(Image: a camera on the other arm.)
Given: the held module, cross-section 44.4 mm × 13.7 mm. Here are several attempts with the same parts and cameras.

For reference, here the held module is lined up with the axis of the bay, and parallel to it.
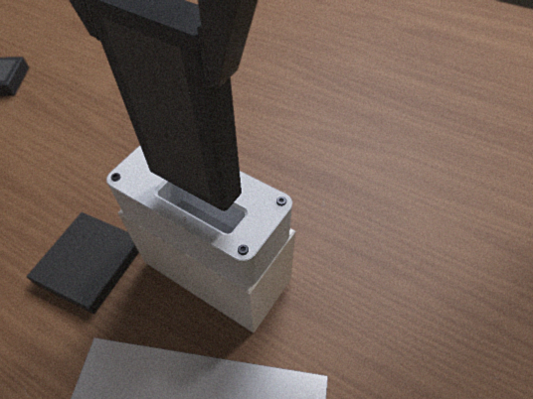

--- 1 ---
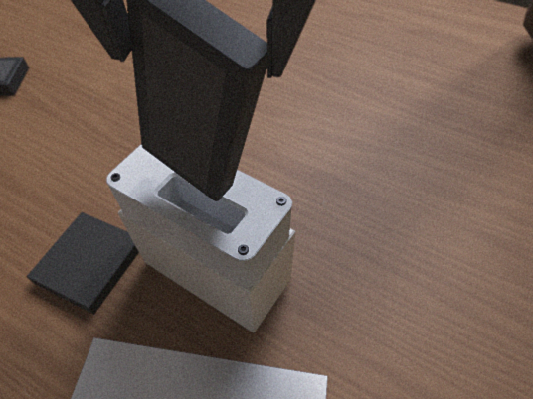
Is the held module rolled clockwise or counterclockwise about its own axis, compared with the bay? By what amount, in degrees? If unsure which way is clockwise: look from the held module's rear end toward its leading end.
Clockwise, 1 deg

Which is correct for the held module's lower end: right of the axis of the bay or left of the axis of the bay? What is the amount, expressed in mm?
Left, 1 mm

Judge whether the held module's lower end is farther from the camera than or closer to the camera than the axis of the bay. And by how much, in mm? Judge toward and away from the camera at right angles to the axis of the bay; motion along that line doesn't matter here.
Farther, 9 mm
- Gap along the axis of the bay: 16 mm

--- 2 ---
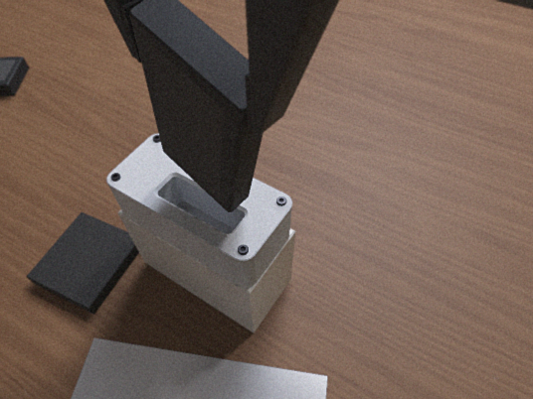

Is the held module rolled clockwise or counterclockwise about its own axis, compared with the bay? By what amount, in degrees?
Clockwise, 9 deg

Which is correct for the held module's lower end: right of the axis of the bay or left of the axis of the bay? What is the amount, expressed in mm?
Right, 6 mm

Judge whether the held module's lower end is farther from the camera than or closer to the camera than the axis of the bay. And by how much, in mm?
Farther, 4 mm
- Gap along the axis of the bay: 15 mm

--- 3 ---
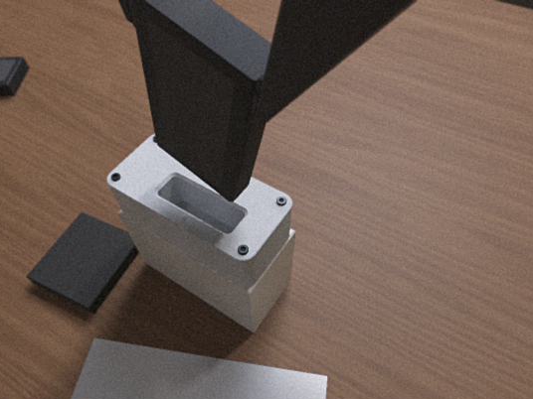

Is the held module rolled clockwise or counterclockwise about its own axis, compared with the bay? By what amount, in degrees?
Clockwise, 3 deg

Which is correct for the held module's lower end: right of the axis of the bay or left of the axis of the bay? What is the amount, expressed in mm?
Right, 5 mm

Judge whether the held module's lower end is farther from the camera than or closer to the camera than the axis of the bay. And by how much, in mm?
Farther, 5 mm
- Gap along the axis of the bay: 20 mm

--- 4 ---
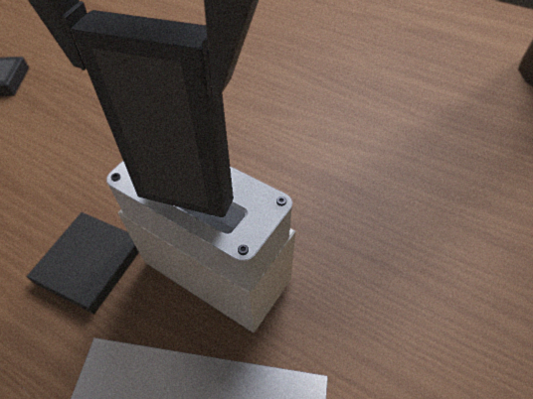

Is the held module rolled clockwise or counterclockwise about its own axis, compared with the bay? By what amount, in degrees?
Counterclockwise, 16 deg

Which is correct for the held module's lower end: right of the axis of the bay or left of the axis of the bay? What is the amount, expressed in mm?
Left, 6 mm

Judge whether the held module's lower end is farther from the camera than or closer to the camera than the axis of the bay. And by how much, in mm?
Closer, 1 mm
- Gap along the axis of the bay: 7 mm

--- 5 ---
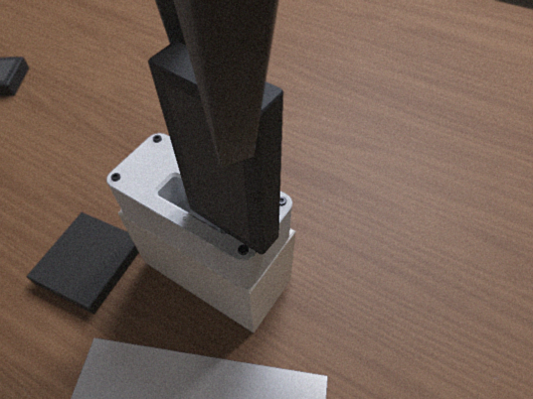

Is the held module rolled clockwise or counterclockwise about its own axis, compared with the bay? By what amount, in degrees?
Clockwise, 4 deg

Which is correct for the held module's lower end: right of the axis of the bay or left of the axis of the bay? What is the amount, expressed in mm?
Right, 14 mm

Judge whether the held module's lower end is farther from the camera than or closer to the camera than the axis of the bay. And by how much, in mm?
Closer, 15 mm
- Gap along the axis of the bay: 0 mm

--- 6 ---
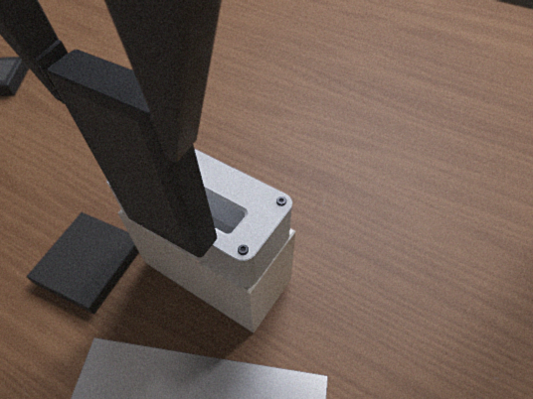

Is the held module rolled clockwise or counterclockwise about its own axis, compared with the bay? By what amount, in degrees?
Counterclockwise, 1 deg

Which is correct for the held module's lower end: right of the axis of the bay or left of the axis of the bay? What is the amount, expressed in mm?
Left, 16 mm

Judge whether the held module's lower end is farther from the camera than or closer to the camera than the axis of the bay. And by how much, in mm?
Closer, 11 mm
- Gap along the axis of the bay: 2 mm

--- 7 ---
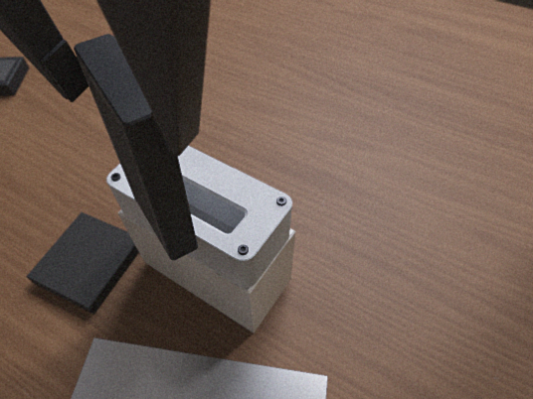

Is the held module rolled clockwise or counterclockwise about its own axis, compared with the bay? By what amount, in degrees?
Clockwise, 24 deg

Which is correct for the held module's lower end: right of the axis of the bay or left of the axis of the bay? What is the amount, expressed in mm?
Left, 18 mm

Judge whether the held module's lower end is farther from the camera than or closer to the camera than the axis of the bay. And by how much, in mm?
Closer, 5 mm
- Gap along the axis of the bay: 1 mm
